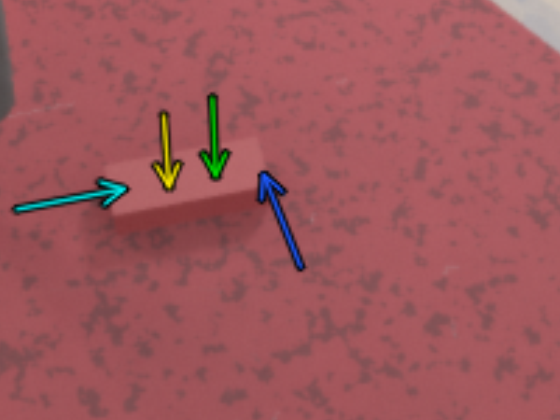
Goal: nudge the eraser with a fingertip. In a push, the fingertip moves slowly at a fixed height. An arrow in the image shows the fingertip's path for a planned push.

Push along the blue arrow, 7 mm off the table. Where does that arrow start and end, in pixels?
From (301, 267) to (263, 174)

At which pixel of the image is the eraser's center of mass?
(187, 185)

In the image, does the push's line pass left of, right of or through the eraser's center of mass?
Right of it

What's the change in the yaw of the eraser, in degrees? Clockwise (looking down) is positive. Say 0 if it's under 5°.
-22
